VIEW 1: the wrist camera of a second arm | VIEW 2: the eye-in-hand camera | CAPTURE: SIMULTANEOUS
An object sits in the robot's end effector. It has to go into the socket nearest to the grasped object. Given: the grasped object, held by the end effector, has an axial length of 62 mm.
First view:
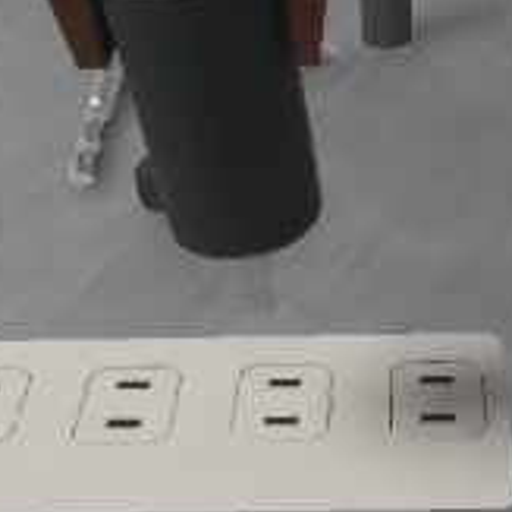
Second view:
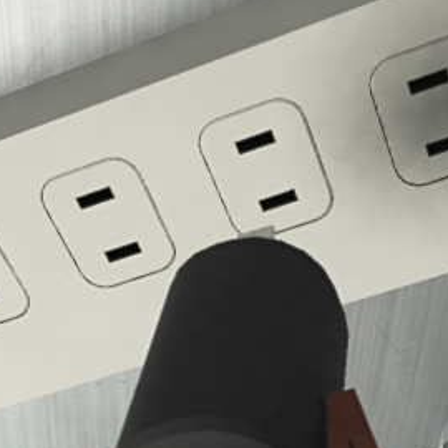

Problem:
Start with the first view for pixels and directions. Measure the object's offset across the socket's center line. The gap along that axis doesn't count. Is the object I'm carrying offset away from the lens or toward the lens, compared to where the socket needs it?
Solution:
It's offset toward the lens.
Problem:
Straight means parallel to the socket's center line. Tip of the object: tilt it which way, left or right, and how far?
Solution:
5.1° to the left
